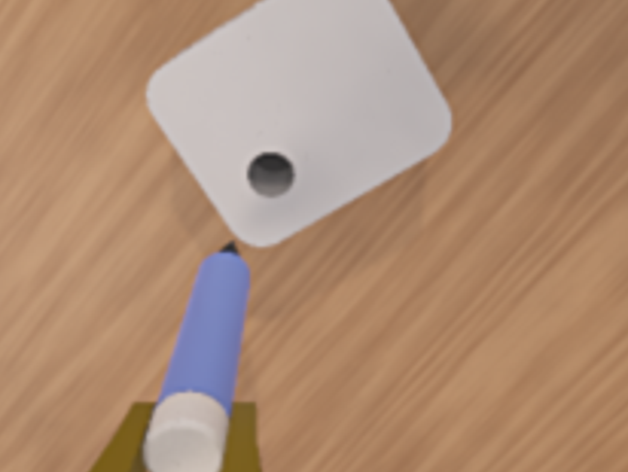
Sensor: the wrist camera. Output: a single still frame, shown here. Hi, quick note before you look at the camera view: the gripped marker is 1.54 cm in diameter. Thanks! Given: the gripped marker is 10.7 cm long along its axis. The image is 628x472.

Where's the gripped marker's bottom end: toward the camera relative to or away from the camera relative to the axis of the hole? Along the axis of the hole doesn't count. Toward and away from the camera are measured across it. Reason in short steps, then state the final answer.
Leading end at (232, 242), hole at (270, 174)
Gap along the axis ≈ 7.1 mm
Pushed straight in, it lands at (233, 234)
Its miss has a component of 64.9 px away from the camera
Scale that way ≈ 2.86 px/mm
Offset = 64.9 / 2.86 = 22.7 mm
Answer: Away
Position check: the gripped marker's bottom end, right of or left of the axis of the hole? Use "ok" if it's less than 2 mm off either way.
Left
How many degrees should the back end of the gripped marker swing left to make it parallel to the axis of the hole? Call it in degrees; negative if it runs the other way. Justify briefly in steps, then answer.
Leading end at (232, 242)
50 mm back along its center line: (215, 314)
If it were straight, that would be at (215, 314)
The difference has a component of 0.0 px right
At about 3.87 px/mm, that's 0.0 / 3.87 = 0.0 mm
Its back end leans asin(0.0 / 50) = 0° that way
Answer: 0
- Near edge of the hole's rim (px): (275, 152)
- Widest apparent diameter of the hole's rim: 48 px
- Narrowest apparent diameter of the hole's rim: 46 px
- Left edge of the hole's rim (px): (247, 170)
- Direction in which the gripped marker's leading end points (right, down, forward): [0.00, -0.29, 0.96]
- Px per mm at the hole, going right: 3.1
